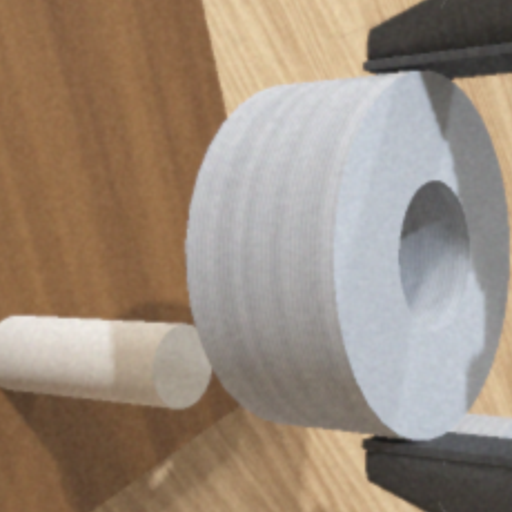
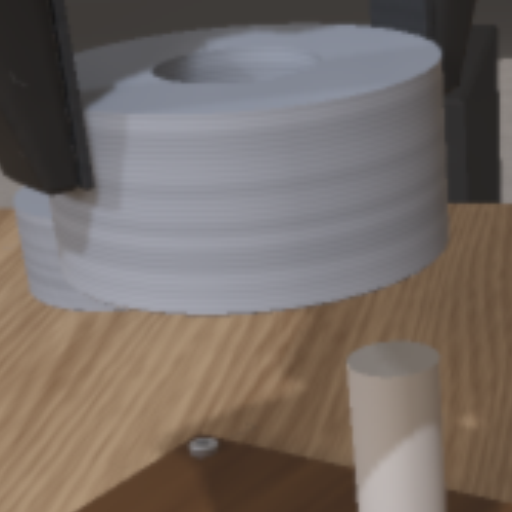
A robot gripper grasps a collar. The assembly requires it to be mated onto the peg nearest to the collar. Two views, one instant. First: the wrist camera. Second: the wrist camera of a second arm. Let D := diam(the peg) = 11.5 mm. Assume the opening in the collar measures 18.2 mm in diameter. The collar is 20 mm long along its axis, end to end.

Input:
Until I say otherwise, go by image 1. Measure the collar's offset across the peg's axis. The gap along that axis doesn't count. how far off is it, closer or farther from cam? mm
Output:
farther, 3.3 mm
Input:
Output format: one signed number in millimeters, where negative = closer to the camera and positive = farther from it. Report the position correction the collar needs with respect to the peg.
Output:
-3.3
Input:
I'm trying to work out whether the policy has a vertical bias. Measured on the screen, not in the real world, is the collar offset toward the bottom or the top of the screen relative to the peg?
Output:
Top
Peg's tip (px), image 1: [183, 366]
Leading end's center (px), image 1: [301, 254]
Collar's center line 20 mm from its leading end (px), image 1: [436, 255]
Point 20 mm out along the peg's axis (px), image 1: [301, 376]
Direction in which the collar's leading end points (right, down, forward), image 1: [-0.87, -0.01, 0.50]
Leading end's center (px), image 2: [256, 248]
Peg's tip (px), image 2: [393, 358]
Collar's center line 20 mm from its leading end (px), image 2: [237, 64]
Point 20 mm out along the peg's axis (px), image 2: [382, 196]
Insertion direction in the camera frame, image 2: [0.05, 0.85, 0.53]
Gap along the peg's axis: 16.7 mm
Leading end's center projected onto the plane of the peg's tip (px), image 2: [271, 385]
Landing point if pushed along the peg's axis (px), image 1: [206, 254]
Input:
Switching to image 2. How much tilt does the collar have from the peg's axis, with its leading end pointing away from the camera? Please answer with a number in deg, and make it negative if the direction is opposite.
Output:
-1
